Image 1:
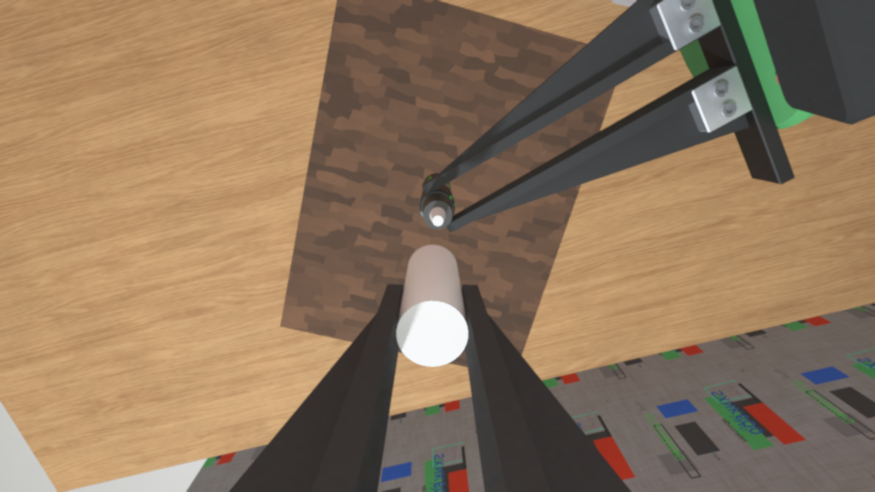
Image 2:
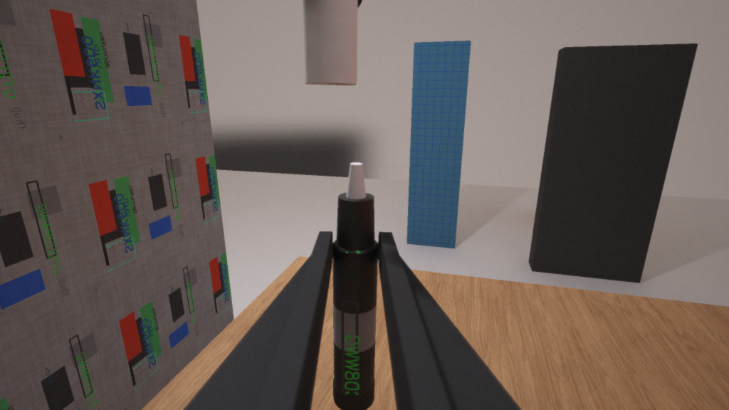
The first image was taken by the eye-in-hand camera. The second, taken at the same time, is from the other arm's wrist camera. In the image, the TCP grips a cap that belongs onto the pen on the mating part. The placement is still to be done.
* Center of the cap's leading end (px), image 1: [432, 268]
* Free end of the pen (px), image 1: [437, 220]
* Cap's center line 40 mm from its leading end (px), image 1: [432, 323]
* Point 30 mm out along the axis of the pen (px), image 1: [438, 242]
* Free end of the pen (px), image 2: [356, 163]
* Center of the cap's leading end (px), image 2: [330, 84]
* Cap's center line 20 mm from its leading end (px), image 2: [330, 11]
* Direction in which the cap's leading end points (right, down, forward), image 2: [-0.02, 0.96, 0.29]
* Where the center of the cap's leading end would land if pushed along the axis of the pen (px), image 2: [331, 159]
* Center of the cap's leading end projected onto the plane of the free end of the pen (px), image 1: [432, 248]

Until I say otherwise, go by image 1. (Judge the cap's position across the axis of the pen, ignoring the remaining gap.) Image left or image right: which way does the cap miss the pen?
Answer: Image left

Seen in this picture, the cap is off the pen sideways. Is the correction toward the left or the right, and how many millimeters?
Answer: Toward the right, 1.9 mm

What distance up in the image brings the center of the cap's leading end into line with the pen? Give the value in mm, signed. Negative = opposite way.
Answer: 10.3

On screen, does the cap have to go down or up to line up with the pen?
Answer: Up

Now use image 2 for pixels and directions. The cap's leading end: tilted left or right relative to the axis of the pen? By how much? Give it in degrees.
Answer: 0°
